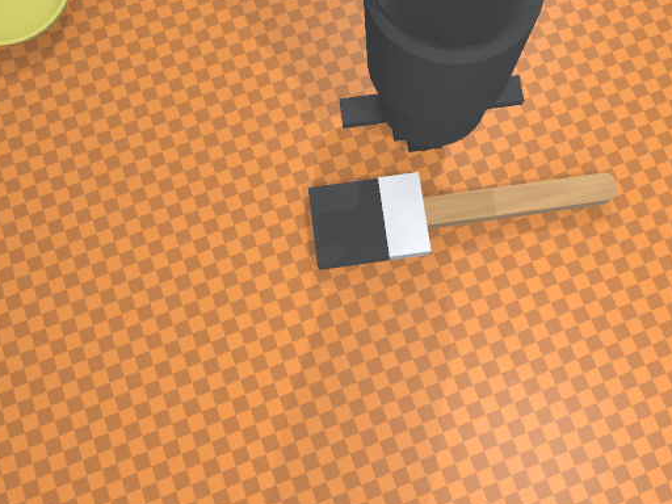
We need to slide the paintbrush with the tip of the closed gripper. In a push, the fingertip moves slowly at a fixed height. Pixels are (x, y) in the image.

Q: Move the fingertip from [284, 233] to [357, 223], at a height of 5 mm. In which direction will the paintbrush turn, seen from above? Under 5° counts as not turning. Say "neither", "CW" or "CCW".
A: neither
